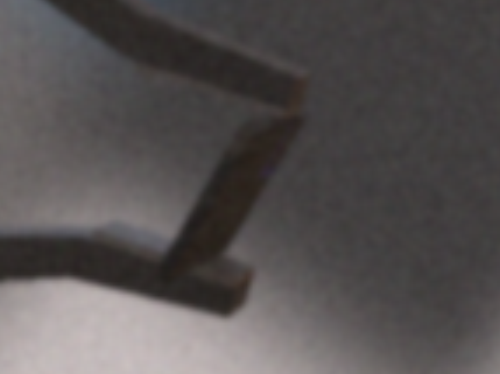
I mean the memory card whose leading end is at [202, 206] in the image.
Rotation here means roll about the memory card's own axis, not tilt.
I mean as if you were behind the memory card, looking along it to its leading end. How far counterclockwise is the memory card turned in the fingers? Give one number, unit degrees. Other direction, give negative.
15

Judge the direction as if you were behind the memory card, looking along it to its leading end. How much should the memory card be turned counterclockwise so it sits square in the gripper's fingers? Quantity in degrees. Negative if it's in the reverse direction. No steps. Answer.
-15

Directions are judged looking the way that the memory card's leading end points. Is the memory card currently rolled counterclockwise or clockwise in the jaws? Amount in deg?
15° counterclockwise

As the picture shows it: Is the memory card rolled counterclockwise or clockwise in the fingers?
clockwise

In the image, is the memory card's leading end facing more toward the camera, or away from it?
toward
